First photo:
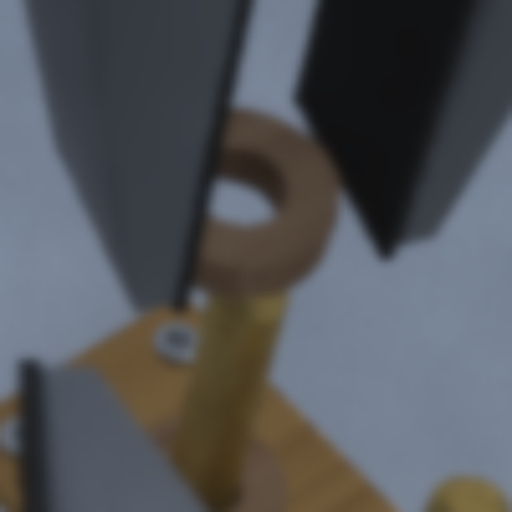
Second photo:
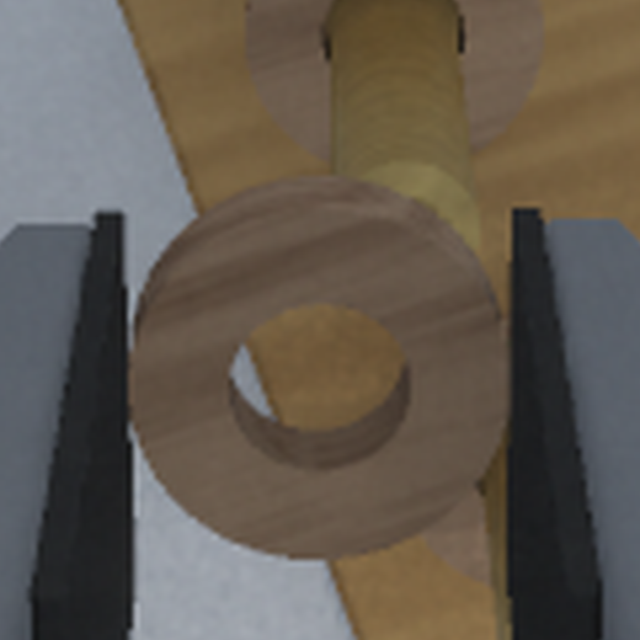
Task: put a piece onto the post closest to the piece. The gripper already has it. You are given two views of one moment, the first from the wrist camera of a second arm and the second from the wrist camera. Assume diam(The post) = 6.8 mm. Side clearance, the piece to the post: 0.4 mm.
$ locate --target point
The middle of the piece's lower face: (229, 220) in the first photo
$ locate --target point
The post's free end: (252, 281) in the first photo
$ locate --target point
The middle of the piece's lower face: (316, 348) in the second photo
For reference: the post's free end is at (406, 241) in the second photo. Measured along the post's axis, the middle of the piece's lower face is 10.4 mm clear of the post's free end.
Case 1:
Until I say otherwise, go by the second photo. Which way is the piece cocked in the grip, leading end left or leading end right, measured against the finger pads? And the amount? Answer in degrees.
left, 2 degrees
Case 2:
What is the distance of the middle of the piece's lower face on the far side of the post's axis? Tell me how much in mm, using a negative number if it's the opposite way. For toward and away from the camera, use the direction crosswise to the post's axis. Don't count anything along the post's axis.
+0.8
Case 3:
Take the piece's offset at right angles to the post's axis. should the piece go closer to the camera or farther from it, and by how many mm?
closer to the camera, 0.8 mm
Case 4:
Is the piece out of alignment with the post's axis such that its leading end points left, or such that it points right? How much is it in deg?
left, 2 degrees
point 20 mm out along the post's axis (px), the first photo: (292, 117)
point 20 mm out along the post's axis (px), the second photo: (417, 419)
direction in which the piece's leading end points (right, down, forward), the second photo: [-0.04, -0.43, 0.90]
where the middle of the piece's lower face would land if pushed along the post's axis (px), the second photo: (316, 260)
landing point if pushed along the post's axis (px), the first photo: (210, 301)
